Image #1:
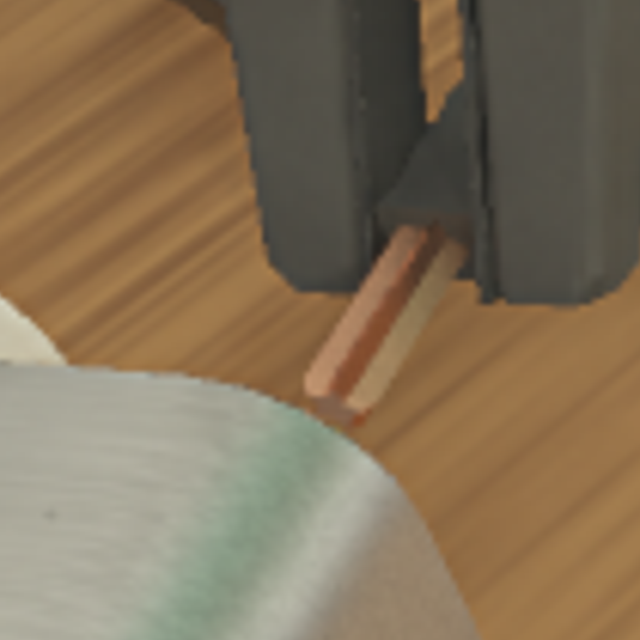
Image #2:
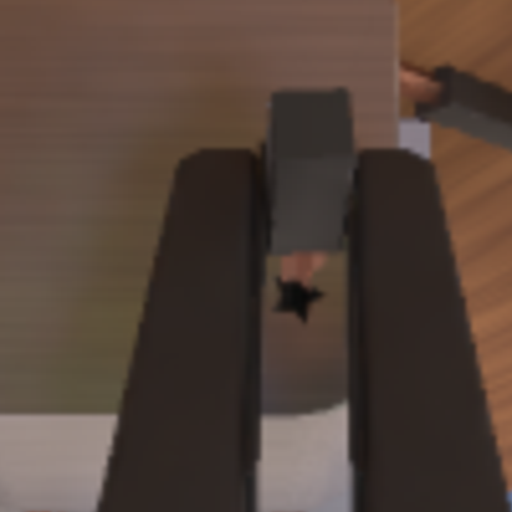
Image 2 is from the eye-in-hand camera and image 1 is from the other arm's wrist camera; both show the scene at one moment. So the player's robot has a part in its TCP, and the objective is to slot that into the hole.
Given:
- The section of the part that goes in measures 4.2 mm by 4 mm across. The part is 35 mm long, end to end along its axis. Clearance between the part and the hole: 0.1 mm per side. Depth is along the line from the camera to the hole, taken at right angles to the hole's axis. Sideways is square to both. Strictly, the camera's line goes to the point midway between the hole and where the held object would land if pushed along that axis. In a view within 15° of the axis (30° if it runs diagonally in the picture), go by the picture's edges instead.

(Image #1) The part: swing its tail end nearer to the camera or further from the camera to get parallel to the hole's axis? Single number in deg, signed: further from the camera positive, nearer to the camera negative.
0
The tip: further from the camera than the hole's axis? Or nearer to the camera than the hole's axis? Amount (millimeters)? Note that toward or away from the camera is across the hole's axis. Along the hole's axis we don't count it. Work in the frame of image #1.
0.0 mm
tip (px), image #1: (334, 408)
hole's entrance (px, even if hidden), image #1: (268, 512)
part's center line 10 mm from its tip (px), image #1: (412, 282)
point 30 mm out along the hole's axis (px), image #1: (500, 139)
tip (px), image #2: (299, 268)
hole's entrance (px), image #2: (296, 294)
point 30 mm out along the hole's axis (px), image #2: (306, 182)
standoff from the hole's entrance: 7.7 mm
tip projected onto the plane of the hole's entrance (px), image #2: (297, 294)
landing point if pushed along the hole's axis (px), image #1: (269, 512)
